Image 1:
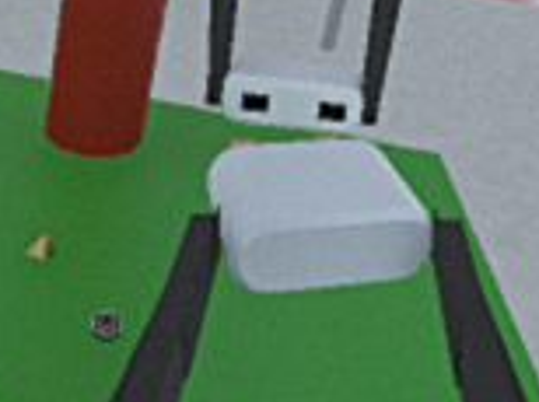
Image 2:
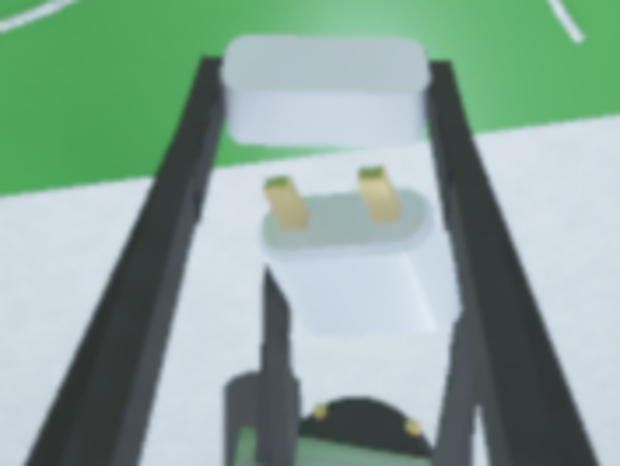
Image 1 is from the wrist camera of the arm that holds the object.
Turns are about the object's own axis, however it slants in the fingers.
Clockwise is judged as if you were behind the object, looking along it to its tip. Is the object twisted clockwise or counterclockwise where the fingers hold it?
clockwise
